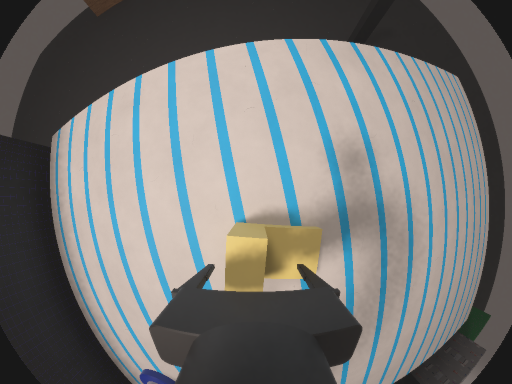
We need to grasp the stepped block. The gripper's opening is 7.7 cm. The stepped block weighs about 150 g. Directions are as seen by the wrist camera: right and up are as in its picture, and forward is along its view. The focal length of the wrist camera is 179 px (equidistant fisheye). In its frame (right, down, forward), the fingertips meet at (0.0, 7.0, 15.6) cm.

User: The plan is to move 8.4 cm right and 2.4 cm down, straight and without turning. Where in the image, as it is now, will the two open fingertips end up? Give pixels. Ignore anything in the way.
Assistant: (301, 287) and (367, 277)

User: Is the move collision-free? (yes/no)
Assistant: no
